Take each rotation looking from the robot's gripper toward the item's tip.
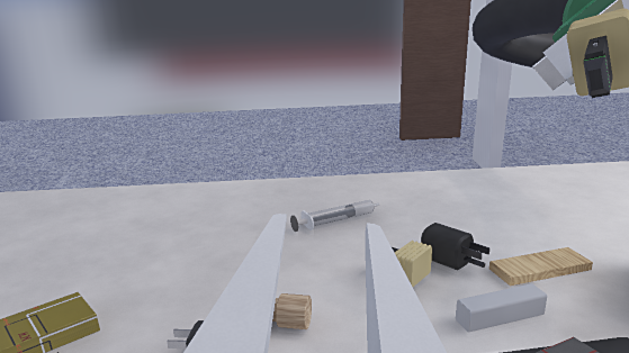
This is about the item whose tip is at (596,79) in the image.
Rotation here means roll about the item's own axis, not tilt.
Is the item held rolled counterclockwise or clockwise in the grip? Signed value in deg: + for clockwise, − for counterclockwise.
-27
